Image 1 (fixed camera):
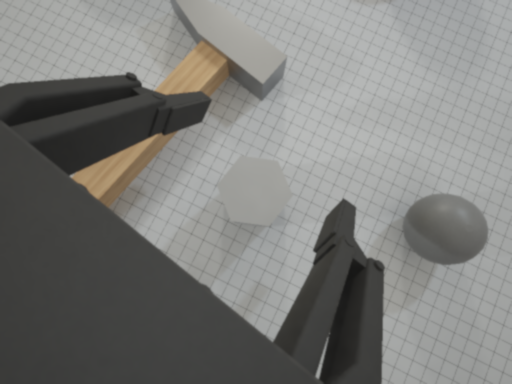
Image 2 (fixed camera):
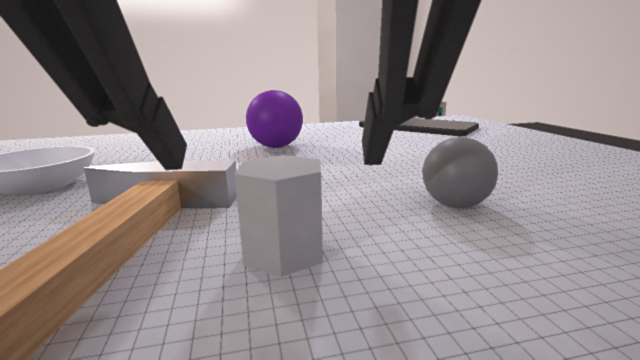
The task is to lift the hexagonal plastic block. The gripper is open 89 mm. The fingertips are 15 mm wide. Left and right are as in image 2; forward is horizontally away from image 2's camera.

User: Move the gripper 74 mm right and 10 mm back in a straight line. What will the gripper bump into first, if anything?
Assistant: The hexagonal plastic block
